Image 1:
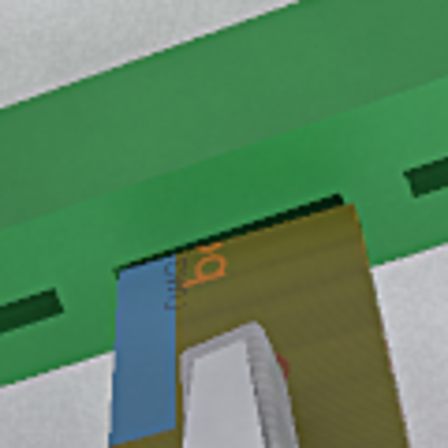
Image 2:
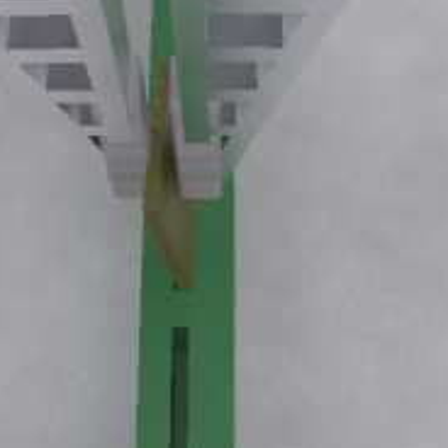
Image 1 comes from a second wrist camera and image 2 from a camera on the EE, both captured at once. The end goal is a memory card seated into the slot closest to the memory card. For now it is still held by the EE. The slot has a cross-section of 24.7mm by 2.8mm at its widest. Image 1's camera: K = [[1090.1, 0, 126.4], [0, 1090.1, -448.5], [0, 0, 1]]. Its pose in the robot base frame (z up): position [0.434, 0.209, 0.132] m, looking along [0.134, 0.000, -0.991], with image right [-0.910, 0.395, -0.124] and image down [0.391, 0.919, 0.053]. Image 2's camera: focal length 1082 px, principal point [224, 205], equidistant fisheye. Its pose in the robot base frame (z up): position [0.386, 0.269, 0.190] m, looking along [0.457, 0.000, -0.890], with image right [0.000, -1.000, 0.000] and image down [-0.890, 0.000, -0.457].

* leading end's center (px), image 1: [238, 245]
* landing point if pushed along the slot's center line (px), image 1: [239, 225]
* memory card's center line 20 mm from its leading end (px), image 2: [171, 170]
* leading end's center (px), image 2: [190, 224]
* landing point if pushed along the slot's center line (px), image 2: [191, 231]
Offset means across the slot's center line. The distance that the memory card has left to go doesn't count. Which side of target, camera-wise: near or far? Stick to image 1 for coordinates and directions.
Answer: Near.
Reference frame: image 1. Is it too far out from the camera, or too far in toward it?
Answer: Too far in toward the camera, 2.0 mm.
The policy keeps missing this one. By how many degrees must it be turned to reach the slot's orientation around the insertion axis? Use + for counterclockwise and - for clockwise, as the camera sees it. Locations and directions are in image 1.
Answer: 4°
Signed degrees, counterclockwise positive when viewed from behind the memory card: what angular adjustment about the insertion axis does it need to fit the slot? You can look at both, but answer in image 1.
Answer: +4
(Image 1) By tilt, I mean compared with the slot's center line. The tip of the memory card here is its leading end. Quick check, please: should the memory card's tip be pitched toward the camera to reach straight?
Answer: No
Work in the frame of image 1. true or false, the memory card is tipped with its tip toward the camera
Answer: true
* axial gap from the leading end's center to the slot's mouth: 2.9 mm
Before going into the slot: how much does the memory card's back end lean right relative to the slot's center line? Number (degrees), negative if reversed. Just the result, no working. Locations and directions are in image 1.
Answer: 5
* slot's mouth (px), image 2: [182, 223]
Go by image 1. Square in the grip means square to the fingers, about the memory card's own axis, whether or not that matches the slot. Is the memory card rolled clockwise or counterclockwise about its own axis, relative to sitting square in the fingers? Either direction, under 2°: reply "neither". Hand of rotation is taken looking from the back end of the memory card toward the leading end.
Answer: clockwise
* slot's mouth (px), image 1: [229, 244]
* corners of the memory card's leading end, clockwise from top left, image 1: [119, 270], [353, 201], [360, 219], [126, 288]
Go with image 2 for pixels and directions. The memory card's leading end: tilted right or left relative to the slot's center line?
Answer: right
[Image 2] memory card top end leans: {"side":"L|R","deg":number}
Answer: {"side":"L","deg":7}
